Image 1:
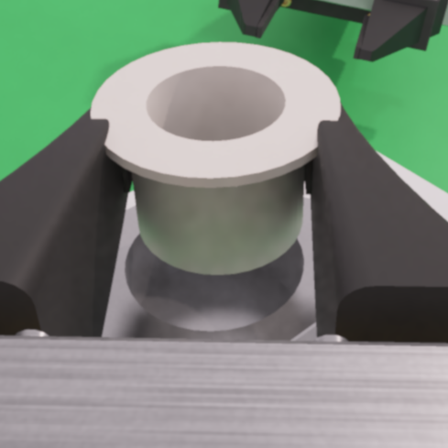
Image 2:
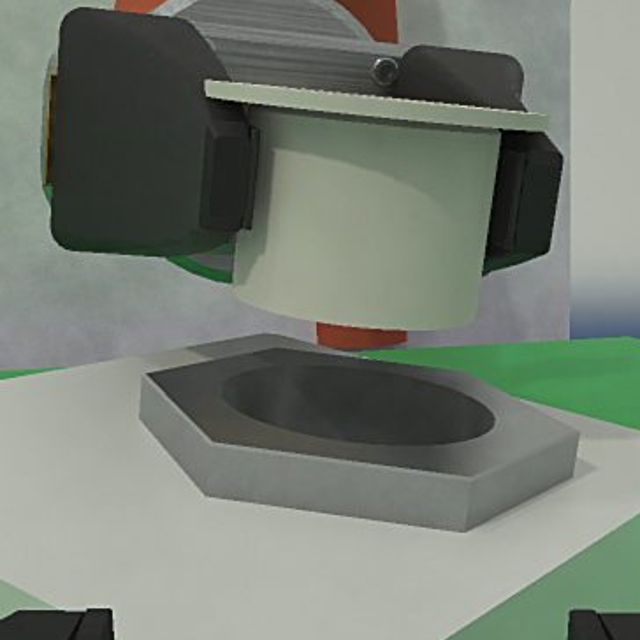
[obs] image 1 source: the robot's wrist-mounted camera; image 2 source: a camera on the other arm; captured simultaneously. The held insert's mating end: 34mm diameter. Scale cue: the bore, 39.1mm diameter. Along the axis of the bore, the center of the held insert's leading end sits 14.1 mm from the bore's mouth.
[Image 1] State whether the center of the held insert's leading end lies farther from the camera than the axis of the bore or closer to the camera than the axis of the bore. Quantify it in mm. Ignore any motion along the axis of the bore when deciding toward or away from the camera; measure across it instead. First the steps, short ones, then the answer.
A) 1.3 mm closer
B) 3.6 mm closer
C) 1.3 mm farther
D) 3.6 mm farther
Image 1: leading end at (220, 214), bore at (214, 259)
Image 2: leading end at (353, 301), bore at (357, 401)
Let g be the gap along the axis, d the offset away from image 1's camera, and s the offset to the right in image 1
s ≈ 1.8 mm
In image 1 it looks 9.1 mm out along the axis: 0.71 g + 0.7 d - 0.01 s = 9.1
In image 2 it looks 13.7 mm out along the axis: 0.96 g - 0.25 d - 0.1 s = 13.7
Solving: g = 14.1 mm, d = -1.3 mm
=> A
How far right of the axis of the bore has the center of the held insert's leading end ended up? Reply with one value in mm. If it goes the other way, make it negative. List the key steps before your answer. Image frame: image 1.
Leading end at (220, 214), bore at (214, 259)
Gap along the axis ≈ 14.1 mm
Pushed straight in, it lands at (222, 263)
Its miss has a component of 8.1 px right
Scale that way ≈ 4.59 px/mm
Offset = 8.1 / 4.59 = 1.8 mm
=> 1.8
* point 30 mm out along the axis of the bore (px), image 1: (208, 149)
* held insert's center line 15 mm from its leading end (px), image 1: (218, 156)
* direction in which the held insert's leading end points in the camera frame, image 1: [0.02, 0.83, 0.56]
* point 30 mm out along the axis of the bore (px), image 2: (381, 189)
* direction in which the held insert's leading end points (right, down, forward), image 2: [-0.10, 0.97, 0.24]
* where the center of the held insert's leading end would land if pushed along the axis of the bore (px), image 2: (342, 398)
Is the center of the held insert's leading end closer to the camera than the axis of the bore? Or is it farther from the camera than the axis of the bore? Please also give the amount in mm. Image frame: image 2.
0.6 mm farther
